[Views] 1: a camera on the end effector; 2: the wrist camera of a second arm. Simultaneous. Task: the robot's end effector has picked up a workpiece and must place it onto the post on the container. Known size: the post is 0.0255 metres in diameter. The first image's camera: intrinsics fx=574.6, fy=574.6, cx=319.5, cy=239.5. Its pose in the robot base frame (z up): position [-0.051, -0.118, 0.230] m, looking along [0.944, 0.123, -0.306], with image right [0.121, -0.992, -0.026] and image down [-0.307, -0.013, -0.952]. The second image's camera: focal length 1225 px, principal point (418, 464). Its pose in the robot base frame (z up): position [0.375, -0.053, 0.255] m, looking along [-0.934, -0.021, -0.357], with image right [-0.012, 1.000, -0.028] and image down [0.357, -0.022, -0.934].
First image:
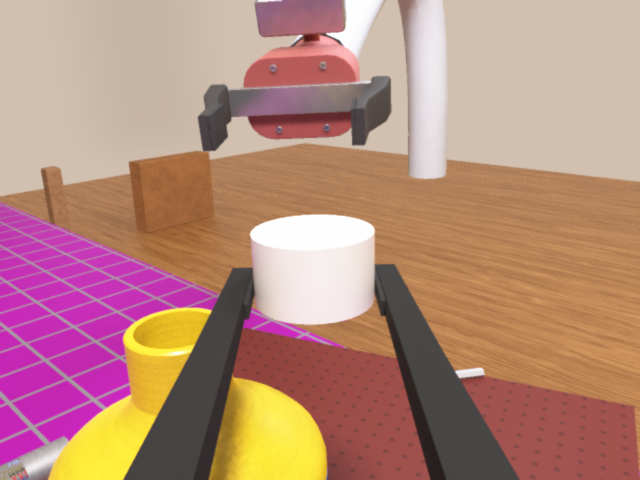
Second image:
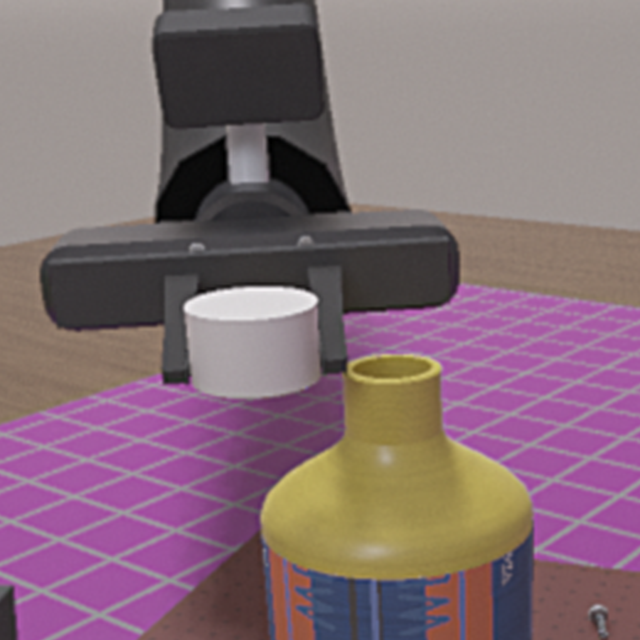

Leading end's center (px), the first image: (314, 299)
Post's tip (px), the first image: (176, 328)
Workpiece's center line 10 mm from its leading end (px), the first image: (313, 263)
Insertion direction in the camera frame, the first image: [0.03, 0.95, 0.31]
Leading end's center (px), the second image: (256, 378)
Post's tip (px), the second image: (392, 367)
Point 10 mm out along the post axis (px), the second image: (390, 329)
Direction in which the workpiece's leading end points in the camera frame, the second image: [0.02, 0.93, 0.37]
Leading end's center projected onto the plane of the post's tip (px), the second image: (257, 387)
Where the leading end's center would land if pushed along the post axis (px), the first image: (315, 307)
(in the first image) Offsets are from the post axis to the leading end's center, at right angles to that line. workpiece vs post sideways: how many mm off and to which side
35 mm, right
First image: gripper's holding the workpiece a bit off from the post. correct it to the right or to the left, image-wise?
to the left
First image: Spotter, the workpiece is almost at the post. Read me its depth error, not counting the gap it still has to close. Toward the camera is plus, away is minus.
-5 mm
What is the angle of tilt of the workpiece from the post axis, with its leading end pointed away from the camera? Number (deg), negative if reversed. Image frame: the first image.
-1
